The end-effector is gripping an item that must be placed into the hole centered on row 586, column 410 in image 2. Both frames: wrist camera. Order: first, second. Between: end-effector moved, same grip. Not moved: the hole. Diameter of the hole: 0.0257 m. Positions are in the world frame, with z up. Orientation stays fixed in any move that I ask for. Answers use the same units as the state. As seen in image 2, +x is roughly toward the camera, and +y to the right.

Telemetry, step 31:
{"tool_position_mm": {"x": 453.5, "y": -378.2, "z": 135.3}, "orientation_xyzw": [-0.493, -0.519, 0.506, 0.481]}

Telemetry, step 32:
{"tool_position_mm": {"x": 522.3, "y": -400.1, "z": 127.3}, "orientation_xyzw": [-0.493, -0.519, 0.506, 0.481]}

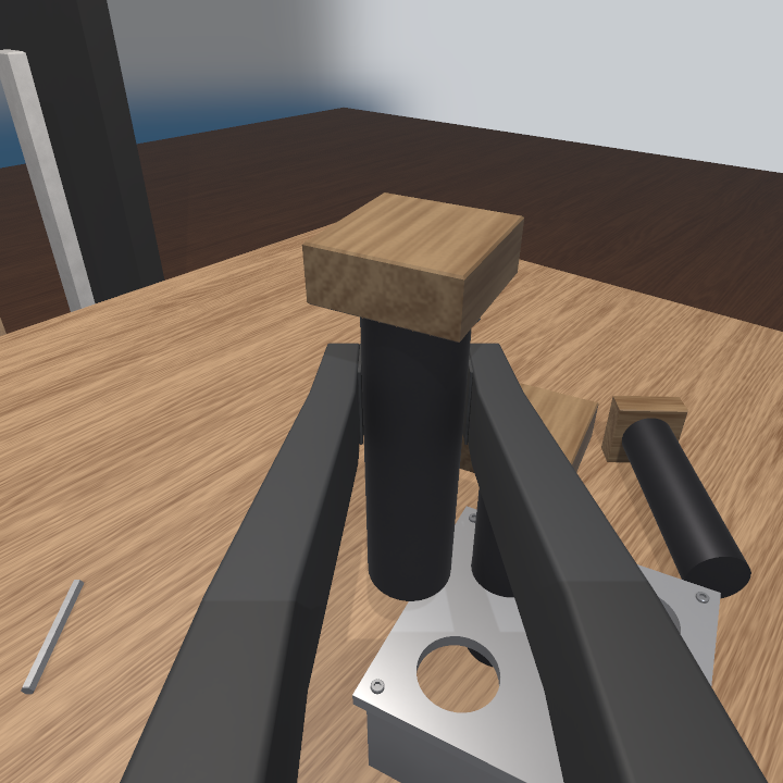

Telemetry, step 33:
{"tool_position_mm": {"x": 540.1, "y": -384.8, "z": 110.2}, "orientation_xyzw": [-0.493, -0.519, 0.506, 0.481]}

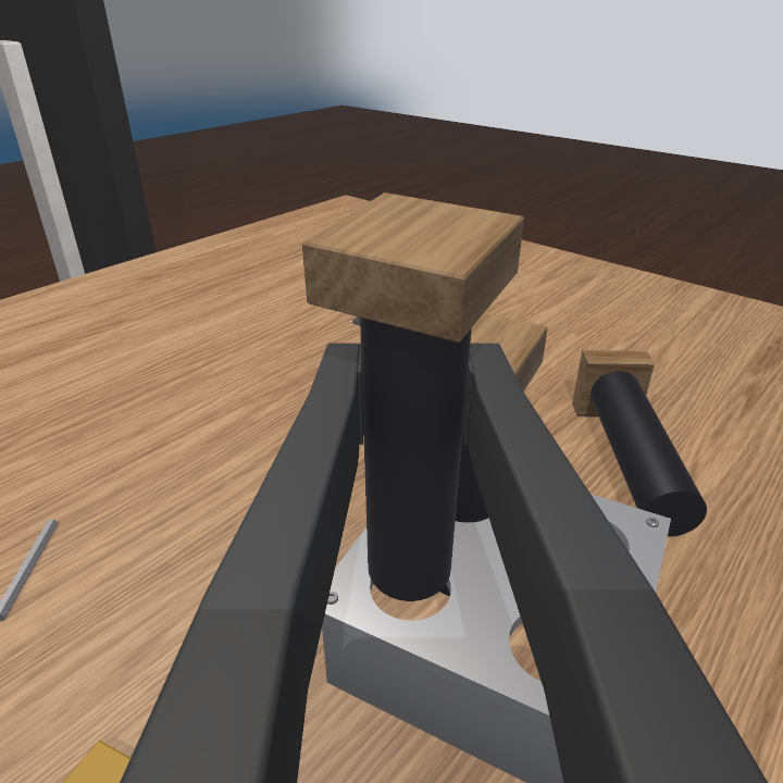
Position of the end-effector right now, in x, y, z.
{"x": 540.1, "y": -384.8, "z": 110.2}

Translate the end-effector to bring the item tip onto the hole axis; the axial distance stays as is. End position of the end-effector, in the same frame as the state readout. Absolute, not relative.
{"x": 539.3, "y": -384.3, "z": 110.2}
